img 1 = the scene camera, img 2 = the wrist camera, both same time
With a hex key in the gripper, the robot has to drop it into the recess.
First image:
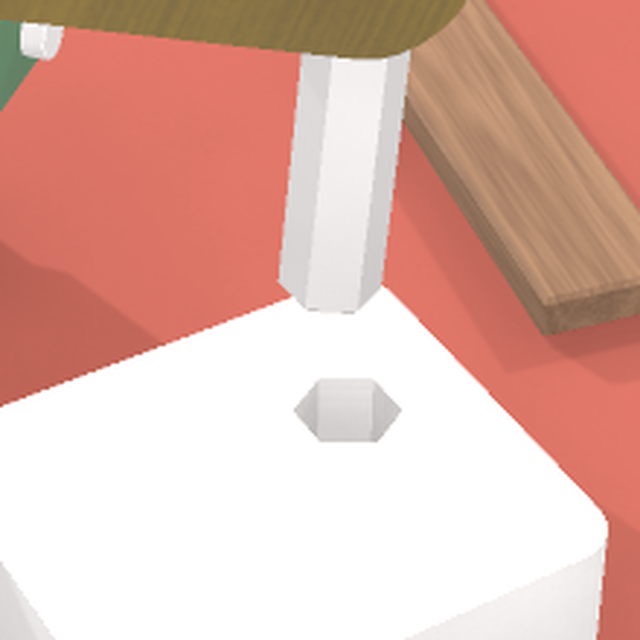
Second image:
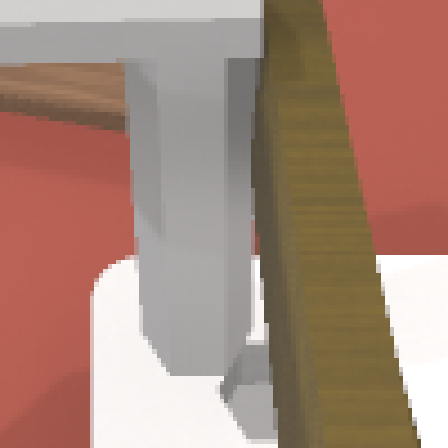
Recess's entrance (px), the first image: (347,410)
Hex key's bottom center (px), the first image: (329,290)
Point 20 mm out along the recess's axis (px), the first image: (352,247)
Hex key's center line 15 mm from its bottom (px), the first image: (344,158)
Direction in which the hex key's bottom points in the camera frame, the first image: [-0.09, 0.88, 0.48]
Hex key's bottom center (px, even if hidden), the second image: (197,334)
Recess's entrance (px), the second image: (274,390)
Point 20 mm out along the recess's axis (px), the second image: (287,311)
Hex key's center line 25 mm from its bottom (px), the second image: (193,193)
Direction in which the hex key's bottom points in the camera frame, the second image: [0.05, 0.68, 0.74]
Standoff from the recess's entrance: 0.87 cm
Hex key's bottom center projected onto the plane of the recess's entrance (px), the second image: (194,367)
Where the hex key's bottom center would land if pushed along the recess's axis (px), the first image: (327,358)
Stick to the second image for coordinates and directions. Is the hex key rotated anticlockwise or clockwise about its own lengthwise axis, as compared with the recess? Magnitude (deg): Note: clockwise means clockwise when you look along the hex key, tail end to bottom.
0 degrees
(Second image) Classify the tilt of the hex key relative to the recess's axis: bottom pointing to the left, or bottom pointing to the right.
Right
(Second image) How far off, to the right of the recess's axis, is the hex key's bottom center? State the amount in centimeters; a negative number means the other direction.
-0.76
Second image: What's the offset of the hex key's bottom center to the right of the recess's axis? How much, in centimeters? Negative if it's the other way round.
-0.76
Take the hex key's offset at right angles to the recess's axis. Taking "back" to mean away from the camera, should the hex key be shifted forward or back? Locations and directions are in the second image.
forward
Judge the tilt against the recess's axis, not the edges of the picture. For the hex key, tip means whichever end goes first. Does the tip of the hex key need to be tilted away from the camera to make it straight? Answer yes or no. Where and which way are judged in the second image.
yes
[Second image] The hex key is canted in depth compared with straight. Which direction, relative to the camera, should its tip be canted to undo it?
Away from the camera
